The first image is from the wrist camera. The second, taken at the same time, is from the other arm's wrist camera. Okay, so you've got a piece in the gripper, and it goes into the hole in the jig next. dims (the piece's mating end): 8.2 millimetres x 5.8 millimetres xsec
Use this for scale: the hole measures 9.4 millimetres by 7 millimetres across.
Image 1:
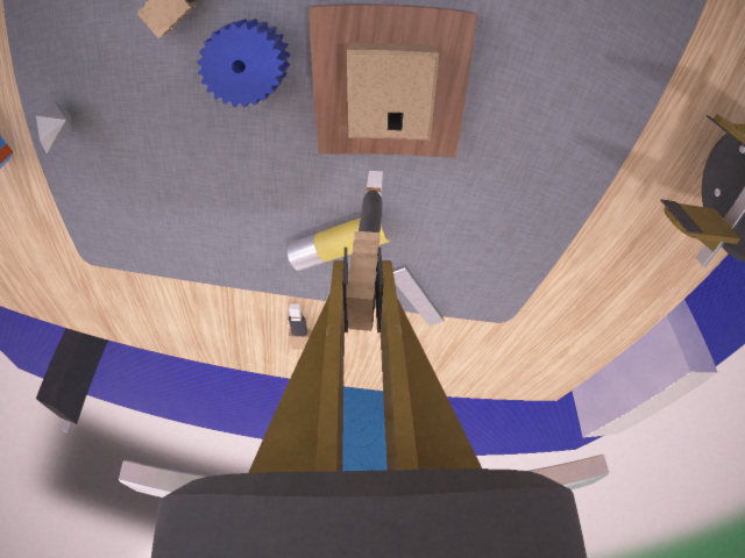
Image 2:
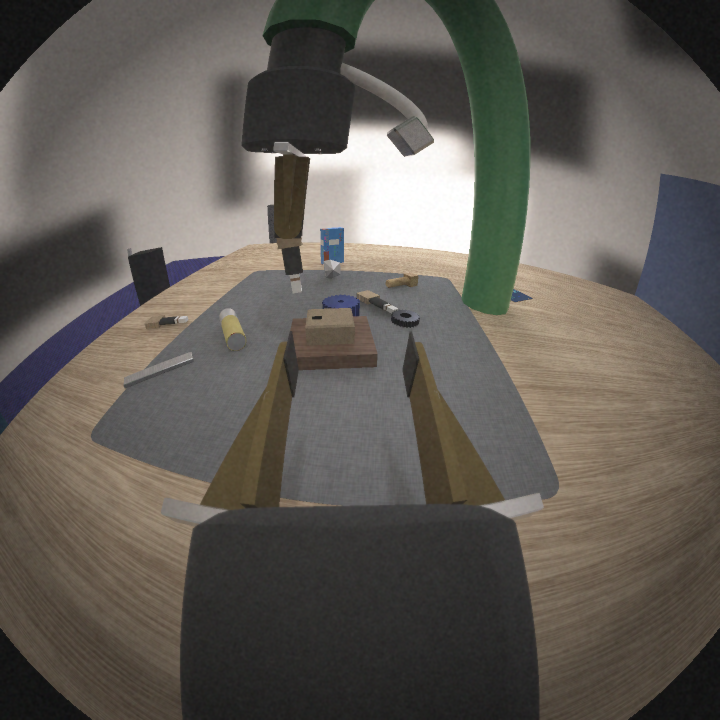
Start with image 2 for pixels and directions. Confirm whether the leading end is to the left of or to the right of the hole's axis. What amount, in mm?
16.4 mm left
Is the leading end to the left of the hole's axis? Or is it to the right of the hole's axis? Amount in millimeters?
16.4 mm left
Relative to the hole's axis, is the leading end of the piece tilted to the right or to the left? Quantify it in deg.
5.3° right
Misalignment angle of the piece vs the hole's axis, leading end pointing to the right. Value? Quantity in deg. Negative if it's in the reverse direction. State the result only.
5.3
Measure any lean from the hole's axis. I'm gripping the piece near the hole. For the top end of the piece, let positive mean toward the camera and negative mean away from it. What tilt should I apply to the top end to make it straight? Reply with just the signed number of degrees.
3.6
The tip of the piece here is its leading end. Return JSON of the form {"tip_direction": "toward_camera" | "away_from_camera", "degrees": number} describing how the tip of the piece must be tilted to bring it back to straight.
{"tip_direction": "away_from_camera", "degrees": 3.6}
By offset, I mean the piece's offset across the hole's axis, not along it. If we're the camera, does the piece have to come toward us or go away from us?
toward us
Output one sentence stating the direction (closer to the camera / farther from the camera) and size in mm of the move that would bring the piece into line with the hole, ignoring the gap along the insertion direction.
Move it 9.7 mm closer to the camera.
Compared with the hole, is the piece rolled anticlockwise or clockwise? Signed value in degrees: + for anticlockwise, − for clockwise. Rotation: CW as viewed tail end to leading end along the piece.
-1.0
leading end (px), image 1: (375, 178)
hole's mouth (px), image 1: (395, 121)
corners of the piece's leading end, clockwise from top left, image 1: (369, 170), (382, 171), (381, 185), (369, 184)
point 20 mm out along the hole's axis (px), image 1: (396, 140)
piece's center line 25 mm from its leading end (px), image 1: (370, 218)
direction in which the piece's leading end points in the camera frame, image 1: [0.08, -0.82, 0.57]
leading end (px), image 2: (297, 291)
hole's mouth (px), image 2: (316, 317)
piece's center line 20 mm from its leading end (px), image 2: (294, 271)
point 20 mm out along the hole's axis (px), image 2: (315, 297)
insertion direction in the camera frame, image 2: [-0.03, 0.82, 0.57]
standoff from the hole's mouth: 23.2 mm
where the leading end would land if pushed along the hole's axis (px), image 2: (299, 314)
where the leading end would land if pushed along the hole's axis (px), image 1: (376, 152)
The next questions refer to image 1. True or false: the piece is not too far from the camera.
False
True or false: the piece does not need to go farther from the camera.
True
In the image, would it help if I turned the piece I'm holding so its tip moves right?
No
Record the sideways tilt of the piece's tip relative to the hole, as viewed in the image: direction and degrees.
Right, 3.4°
